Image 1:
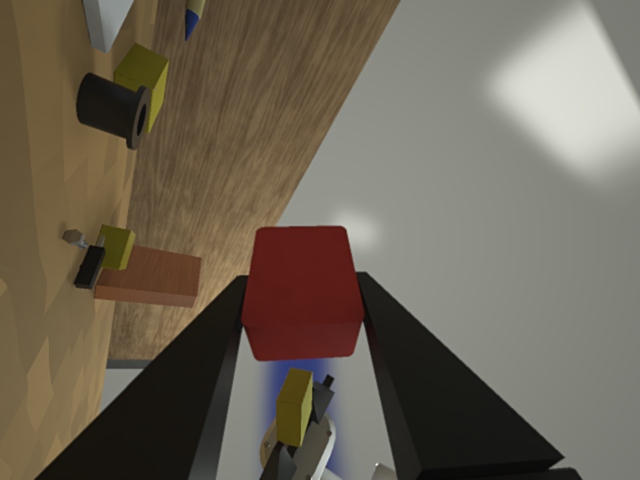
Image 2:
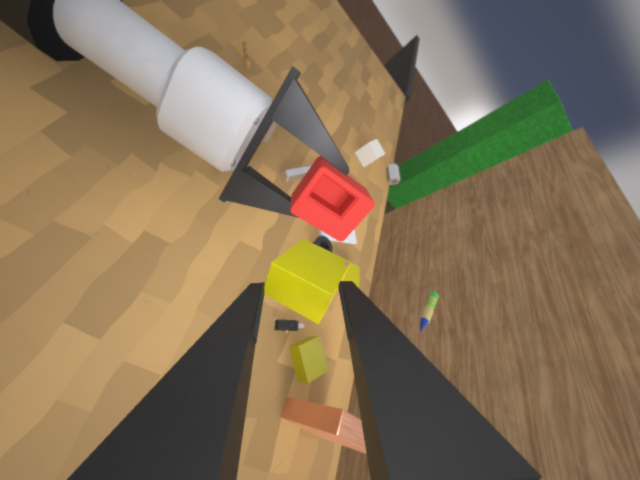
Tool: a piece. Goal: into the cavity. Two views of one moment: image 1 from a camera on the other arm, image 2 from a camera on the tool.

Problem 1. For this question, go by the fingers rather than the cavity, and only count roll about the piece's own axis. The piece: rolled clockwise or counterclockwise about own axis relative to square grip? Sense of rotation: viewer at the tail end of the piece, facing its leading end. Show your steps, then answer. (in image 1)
Across its leading end, its midline runs from [283, 382] to [307, 387]
Square in the fingers, that would run from [285, 379] to [305, 390]
So it's rolled about 20° clockwise
Answer: Clockwise
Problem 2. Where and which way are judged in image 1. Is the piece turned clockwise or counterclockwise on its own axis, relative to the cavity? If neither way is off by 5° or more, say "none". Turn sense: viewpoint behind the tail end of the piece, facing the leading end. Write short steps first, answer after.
Across its leading end, its midline runs from [283, 382] to [307, 387]
Matched to the cavity, that would run from [283, 385] to [308, 384]
So it's rolled about 17° counterclockwise
Answer: Counterclockwise
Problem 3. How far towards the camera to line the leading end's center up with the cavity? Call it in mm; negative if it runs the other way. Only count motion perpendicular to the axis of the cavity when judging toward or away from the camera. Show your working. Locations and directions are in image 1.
Image 1: leading end at [295, 384], cavity at [316, 314]
Image 2: leading end at [321, 262], cavity at [332, 198]
Let g be the gap along the axis, d the offset away from image 1's camera, and s the offset to the right in image 1
s ≈ -12.2 mm
In image 1 it looks 43.8 mm out along the axis: 0.51 g - 0.85 d - 0.08 s = 43.8
In image 2 it looks 30.3 mm out along the axis: 0.4 g + 0.72 d - 0.57 s = 30.3
Solving: g = 71.7 mm, d = -7.4 mm
Answer: -7.4
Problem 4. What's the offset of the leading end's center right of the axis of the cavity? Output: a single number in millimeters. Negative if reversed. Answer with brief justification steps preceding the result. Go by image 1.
Leading end at [295, 384], cavity at [316, 314]
Gap along the axis ≈ 71.1 mm
Pushed straight in, it lands at [290, 329]
Its miss has a component of 26.5 px left
Scale that way ≈ 2.16 px/mm
Offset = 26.5 / 2.16 = 12.3 mm
Answer: -12.3
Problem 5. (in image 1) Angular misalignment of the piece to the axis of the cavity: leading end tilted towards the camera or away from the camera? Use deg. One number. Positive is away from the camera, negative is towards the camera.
27
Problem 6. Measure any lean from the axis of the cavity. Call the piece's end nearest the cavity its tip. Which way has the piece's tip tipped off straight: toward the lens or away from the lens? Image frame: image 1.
Away from the lens, by 27°.
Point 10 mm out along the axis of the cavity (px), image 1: [316, 324]
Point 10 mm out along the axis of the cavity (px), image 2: [334, 203]
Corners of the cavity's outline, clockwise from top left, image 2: [323, 176], [356, 199], [340, 217], [308, 197]
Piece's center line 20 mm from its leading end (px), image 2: [307, 279]
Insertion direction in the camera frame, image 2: [-0.07, -0.53, 0.85]
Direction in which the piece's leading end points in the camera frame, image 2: [0.33, -0.29, 0.90]
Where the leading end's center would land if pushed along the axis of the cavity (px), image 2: [315, 205]
